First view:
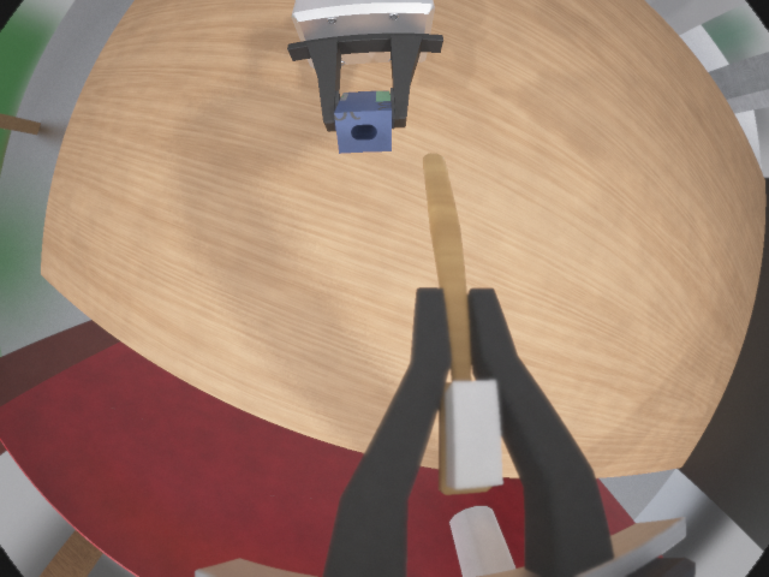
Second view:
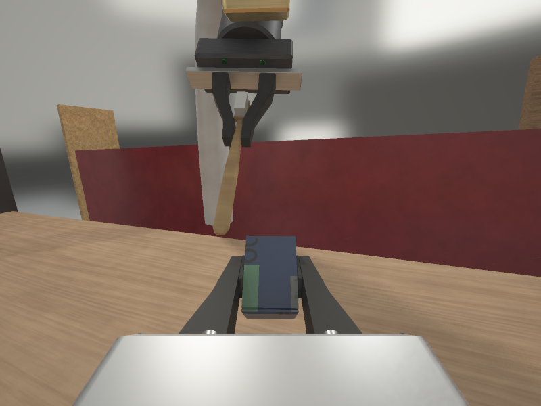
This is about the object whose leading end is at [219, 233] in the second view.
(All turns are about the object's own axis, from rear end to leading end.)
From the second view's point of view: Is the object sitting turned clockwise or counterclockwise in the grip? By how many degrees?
0 deg
